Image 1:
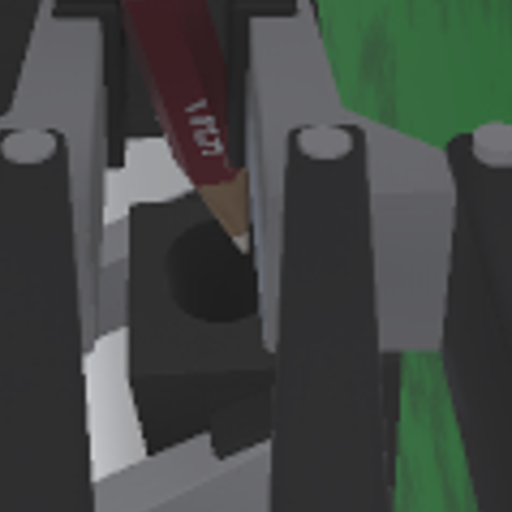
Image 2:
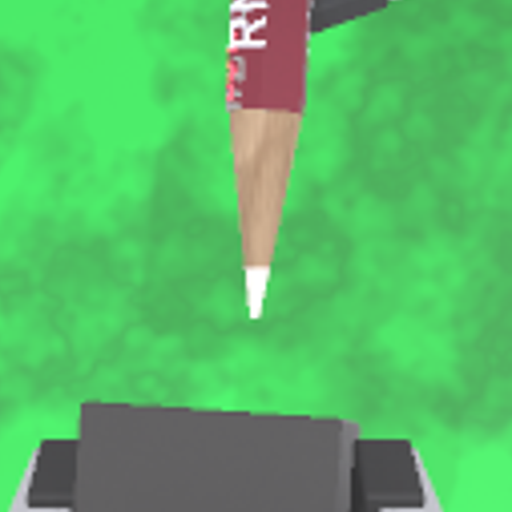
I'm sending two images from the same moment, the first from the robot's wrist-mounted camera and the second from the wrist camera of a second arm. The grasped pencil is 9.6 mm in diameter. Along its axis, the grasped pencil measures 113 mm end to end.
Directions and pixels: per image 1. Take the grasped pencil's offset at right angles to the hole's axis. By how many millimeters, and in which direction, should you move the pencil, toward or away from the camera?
3.7 mm away from the camera
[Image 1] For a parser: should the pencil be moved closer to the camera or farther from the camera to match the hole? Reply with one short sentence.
It should be moved farther from the camera.
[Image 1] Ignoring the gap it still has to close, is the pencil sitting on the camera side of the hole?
Yes
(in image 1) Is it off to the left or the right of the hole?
right
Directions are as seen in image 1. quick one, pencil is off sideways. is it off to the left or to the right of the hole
to the right
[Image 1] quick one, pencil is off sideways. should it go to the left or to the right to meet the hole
to the left
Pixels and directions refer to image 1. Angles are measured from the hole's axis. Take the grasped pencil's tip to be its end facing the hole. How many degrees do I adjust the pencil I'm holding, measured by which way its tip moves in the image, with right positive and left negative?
-7°
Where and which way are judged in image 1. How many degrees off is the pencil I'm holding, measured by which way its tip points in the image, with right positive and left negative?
7°
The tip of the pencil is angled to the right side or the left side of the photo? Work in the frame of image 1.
It is angled to the right side.
